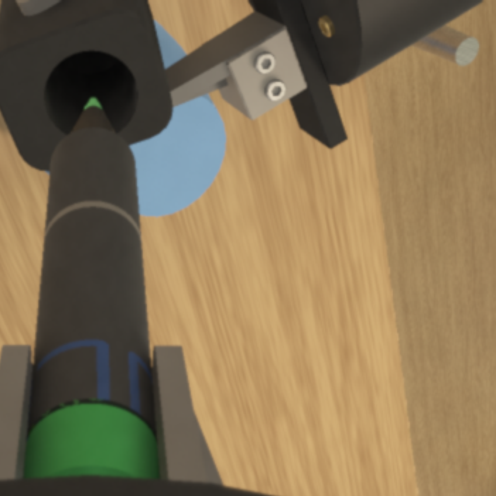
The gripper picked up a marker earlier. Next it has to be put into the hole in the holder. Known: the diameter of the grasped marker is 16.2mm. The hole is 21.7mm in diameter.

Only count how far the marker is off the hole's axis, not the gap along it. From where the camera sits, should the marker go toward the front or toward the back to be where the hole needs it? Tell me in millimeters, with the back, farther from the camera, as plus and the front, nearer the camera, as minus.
+3.8 mm
